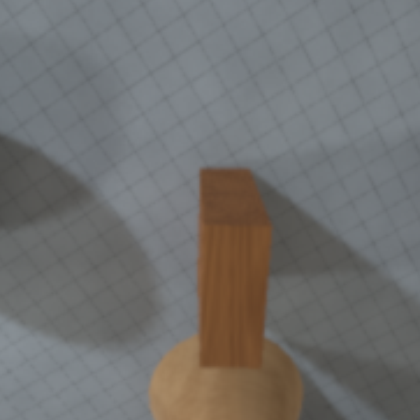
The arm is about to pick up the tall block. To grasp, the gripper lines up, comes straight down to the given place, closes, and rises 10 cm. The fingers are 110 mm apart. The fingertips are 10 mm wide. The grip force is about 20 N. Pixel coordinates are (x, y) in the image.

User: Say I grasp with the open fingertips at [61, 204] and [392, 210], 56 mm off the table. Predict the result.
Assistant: It's held firmly, and lifts cleanly.
